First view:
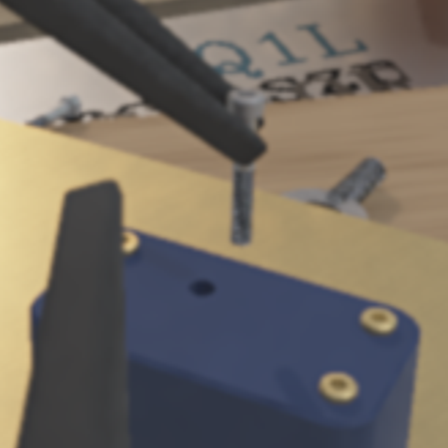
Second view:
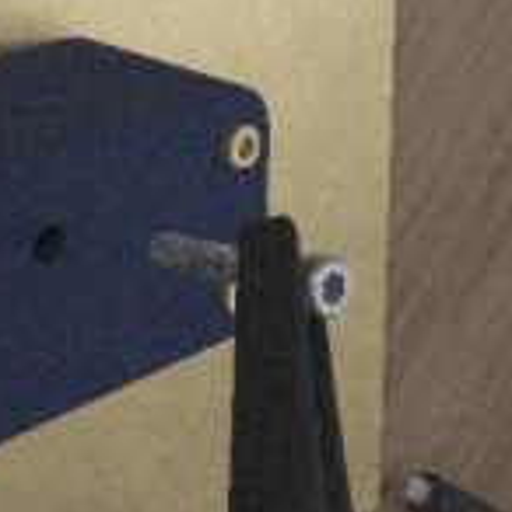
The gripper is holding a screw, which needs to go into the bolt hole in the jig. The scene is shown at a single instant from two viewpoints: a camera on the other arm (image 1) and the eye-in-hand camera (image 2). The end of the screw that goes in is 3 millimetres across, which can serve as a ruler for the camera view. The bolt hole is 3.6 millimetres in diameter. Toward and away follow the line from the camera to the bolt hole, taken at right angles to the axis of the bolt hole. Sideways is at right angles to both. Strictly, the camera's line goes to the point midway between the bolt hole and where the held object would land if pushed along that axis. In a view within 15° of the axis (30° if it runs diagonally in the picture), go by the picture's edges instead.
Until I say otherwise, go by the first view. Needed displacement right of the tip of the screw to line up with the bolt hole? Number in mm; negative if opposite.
-4.9

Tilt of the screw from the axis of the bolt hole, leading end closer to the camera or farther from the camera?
closer

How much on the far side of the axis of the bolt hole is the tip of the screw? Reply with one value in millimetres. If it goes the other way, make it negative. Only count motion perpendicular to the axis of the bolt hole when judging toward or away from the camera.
-1.3

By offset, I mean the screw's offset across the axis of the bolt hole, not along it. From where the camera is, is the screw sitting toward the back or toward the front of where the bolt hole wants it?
front
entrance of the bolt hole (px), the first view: (202, 288)
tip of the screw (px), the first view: (240, 242)
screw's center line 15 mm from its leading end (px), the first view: (244, 134)
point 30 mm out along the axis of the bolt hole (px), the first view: (208, 94)
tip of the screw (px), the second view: (161, 249)
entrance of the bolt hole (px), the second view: (49, 244)
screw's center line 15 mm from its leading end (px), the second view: (283, 277)
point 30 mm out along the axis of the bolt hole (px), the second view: (314, 360)
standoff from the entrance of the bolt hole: 8.7 mm
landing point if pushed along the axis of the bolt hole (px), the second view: (92, 221)
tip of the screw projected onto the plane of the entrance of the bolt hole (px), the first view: (238, 295)
